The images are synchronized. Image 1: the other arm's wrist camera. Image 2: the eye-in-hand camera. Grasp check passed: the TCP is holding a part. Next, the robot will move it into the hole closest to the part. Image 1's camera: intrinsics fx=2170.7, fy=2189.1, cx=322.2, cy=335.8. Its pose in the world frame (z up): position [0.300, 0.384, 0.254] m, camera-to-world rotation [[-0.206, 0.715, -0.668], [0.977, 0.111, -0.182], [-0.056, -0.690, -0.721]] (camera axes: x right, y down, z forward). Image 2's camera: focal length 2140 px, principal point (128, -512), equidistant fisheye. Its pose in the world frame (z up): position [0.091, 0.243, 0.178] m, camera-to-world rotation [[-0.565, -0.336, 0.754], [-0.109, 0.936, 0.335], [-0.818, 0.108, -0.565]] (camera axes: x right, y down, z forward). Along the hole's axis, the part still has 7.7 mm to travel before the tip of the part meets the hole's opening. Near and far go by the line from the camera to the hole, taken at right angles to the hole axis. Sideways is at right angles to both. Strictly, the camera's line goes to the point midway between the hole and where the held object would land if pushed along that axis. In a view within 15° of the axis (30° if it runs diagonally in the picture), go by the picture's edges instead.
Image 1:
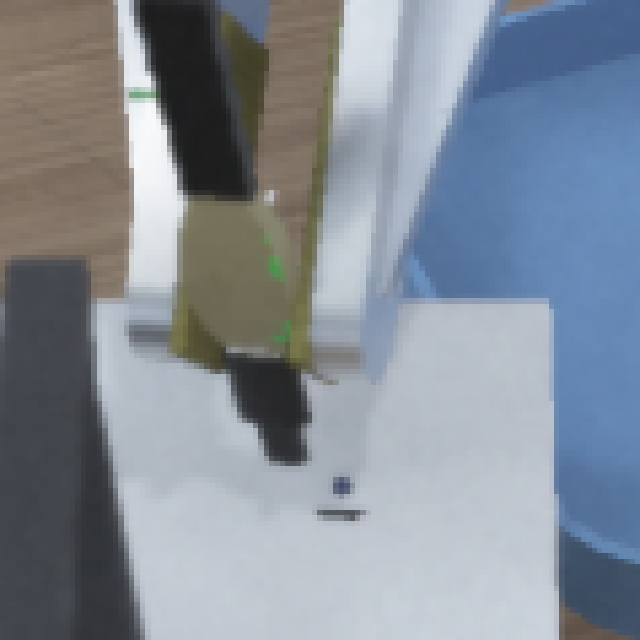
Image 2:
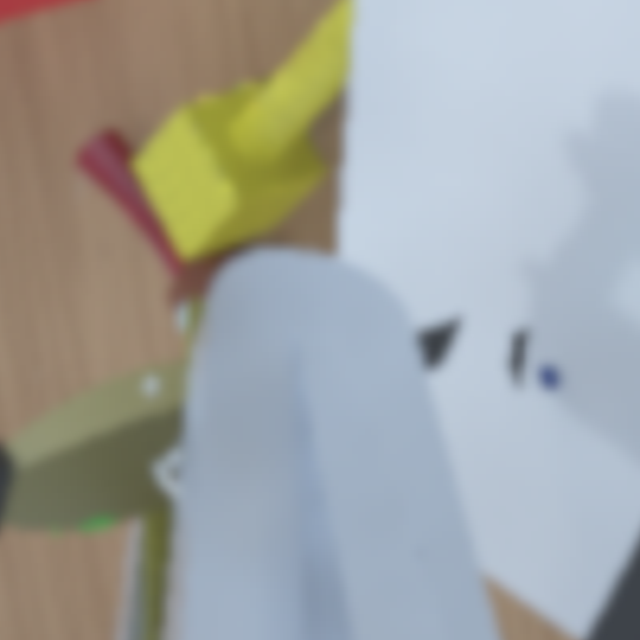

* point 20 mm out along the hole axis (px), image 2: (305, 456)
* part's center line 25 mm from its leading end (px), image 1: (242, 286)
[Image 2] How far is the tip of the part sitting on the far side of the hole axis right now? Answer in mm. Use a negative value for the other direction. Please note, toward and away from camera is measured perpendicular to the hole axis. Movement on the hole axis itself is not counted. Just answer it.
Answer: -4.0
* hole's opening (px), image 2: (517, 355)
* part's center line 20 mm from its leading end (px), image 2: (223, 417)
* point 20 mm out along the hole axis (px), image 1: (330, 381)
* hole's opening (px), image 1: (340, 513)
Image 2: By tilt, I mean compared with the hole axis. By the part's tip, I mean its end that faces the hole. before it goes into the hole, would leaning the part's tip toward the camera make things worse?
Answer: no
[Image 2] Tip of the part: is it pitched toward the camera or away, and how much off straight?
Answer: Away, 4°
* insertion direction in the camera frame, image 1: [0.06, 0.69, 0.72]
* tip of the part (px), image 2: (450, 337)
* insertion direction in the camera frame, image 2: [0.82, -0.11, 0.57]
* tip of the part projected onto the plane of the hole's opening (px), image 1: (290, 510)
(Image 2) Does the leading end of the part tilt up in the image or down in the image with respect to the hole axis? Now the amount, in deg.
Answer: 4 degrees down
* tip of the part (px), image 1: (285, 462)
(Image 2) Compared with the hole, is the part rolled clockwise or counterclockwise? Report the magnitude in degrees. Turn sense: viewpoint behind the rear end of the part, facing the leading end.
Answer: Can't tell exactly from this view: somewhere between 17 degrees clockwise and 14 degrees counterclockwise. A closer look or another angle would help.
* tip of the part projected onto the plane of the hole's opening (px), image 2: (528, 300)
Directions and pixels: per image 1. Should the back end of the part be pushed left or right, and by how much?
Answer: Right, 5°
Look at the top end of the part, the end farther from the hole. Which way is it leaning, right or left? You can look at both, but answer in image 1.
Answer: Left
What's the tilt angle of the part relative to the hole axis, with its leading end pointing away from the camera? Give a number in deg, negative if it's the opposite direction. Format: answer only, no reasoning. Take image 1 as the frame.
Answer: -1
